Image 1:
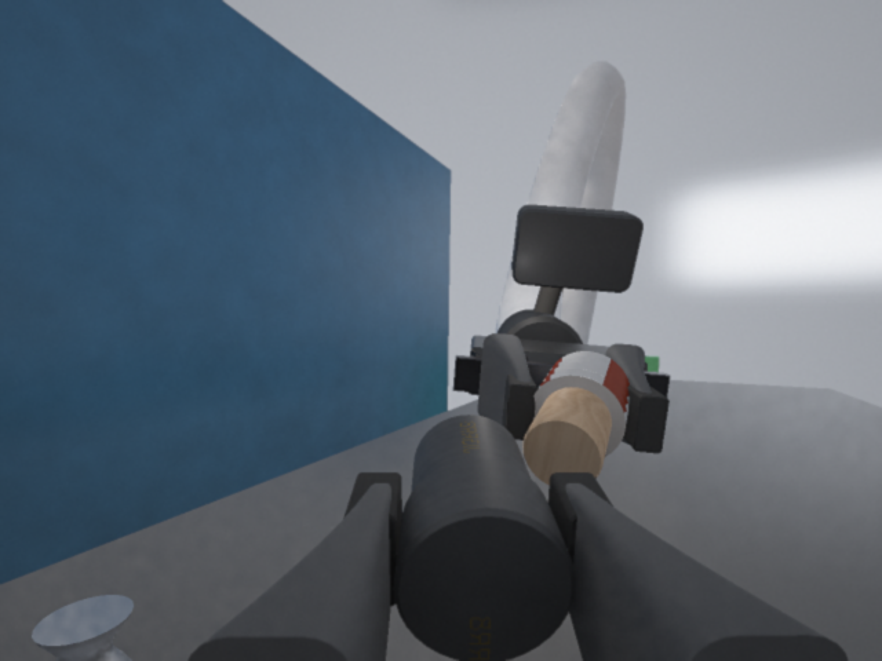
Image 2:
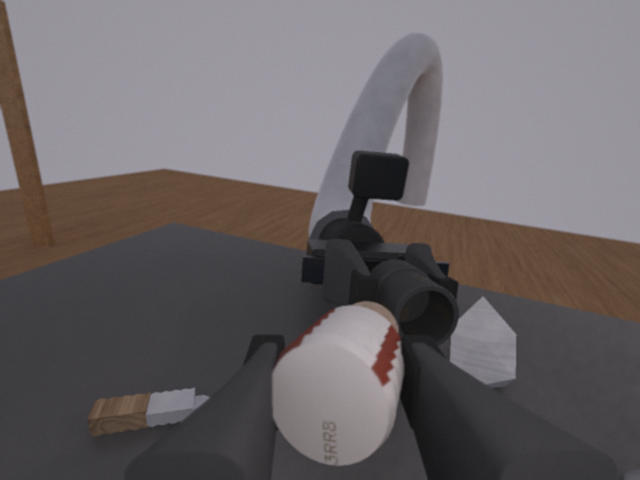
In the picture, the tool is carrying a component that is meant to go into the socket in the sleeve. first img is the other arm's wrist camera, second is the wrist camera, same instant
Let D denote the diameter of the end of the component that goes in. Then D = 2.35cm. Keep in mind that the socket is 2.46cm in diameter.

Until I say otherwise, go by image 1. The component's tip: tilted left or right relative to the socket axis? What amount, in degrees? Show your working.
Tip at [560, 455]
50 mm back along its center line: [585, 393]
If it were straight, that would be at [527, 396]
The difference has a component of 54.6 px right
At about 2.58 px/mm, that's 54.6 / 2.58 = 21.2 mm
Its back end leans asin(21.2 / 50) = 25° that way, so its tip points left
Answer: left, 25°
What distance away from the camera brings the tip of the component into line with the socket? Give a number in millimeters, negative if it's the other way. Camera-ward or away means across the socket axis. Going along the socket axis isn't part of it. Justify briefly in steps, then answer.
Image 1: tip at [560, 455], socket at [467, 464]
Image 2: tip at [368, 330], socket at [427, 317]
Let g be the gap along the axis, d the offset away from image 1's camera, and s the offset to the right in image 1
s ≈ 25.6 mm
In image 1 it looks -0.9 mm out along the axis: 0.48 g - 0.86 d + 0.18 s = -0.9
In image 2 it looks -12.7 mm out along the axis: 0.53 g + 0.26 d - 0.81 s = -12.7
Solving: g = 9.4 mm, d = 11.7 mm
Answer: -11.7
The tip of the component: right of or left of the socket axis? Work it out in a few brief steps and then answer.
Tip at [560, 455], socket at [467, 464]
Gap along the axis ≈ 9.3 mm
Pushed straight in, it lands at [569, 471]
Its miss has a component of 94.0 px right
Scale that way ≈ 3.67 px/mm
Offset = 94.0 / 3.67 = 25.6 mm
Answer: right
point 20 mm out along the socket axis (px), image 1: [463, 433]
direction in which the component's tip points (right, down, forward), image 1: [-0.42, 0.26, -0.87]
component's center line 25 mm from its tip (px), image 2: [355, 353]
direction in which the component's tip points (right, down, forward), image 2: [0.32, -0.07, 0.95]
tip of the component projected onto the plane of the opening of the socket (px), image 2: [363, 321]
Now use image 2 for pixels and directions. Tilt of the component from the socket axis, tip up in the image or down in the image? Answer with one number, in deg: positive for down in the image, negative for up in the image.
5
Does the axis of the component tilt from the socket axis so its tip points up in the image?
no
